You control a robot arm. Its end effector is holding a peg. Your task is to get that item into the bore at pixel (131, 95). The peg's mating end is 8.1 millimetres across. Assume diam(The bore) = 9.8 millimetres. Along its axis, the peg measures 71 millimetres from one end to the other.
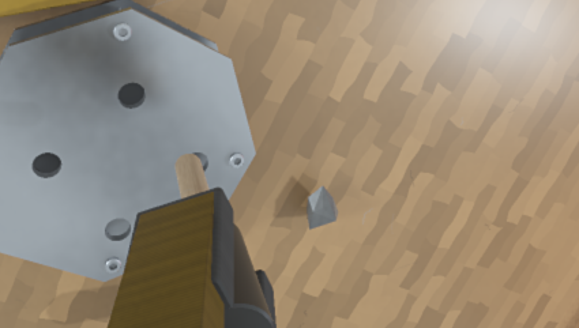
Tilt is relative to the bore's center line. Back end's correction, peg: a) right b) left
a
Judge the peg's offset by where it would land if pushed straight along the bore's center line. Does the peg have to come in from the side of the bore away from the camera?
Yes
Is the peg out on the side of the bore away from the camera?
Yes
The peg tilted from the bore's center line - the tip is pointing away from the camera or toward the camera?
away
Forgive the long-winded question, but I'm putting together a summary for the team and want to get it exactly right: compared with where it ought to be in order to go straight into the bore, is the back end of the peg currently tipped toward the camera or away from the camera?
Toward
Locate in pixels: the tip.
(188, 165)
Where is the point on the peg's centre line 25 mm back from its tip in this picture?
(199, 209)
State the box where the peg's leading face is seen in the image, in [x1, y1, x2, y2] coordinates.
[175, 153, 201, 177]
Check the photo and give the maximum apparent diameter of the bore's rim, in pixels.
28
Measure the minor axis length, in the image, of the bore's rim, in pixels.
25
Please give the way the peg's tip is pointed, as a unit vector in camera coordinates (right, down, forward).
[-0.21, -0.25, 0.94]
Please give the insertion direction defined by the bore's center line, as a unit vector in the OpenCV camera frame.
[-0.30, -0.26, 0.92]
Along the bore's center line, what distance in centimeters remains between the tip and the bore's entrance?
3.44 cm
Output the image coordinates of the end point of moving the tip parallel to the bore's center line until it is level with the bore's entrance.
(168, 121)
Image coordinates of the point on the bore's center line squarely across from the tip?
(145, 136)
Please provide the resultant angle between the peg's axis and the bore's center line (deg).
5
